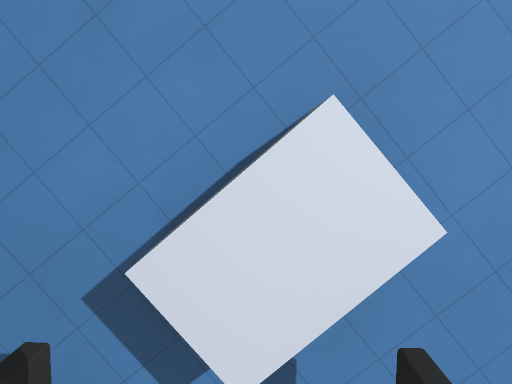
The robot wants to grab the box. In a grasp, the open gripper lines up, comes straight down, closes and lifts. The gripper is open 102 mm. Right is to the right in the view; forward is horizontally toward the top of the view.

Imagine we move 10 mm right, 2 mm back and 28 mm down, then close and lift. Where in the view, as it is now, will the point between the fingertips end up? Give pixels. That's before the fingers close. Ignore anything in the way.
(258, 339)

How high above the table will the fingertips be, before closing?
15 mm

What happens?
It slips out as the fingers close.
